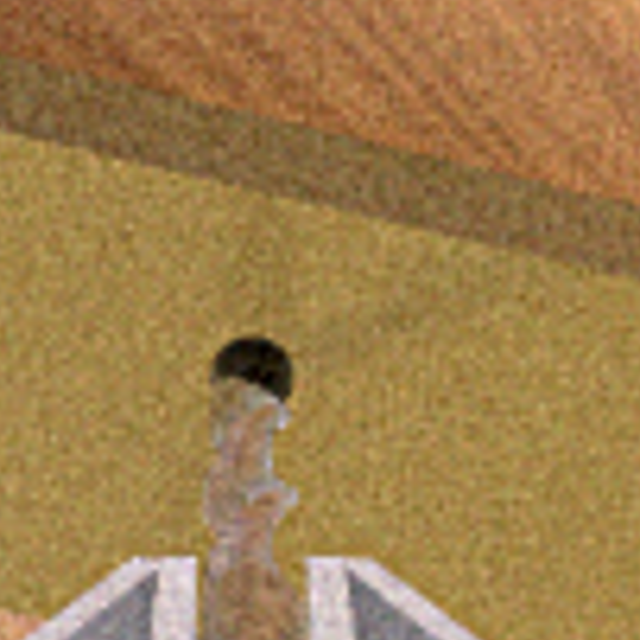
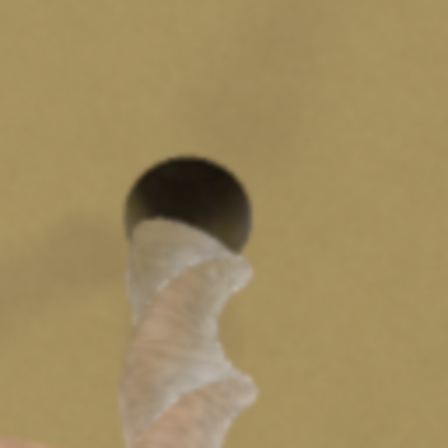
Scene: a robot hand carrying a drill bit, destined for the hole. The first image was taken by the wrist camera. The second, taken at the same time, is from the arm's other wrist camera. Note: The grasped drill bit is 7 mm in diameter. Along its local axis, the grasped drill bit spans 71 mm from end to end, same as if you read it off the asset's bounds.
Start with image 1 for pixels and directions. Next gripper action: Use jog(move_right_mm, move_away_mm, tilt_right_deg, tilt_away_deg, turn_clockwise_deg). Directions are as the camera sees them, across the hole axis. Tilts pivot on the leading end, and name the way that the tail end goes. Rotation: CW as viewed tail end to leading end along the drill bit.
jog(0.1, 0.0, 0, 0, 0)
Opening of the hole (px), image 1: (252, 376)
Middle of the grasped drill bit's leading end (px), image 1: (250, 402)
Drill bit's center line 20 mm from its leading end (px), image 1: (250, 496)
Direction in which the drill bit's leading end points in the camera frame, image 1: [-0.01, -0.44, 0.90]
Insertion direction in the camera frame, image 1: [-0.01, -0.44, 0.90]
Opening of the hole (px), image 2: (187, 217)
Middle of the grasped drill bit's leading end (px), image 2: (189, 255)
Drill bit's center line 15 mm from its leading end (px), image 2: (188, 353)
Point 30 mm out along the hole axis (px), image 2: (187, 418)
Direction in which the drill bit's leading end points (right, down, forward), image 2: [0.00, -0.42, 0.91]
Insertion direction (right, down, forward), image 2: [-0.01, -0.42, 0.91]
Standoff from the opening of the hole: 6.5 mm
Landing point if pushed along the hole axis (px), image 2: (189, 217)
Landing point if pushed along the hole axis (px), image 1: (250, 376)
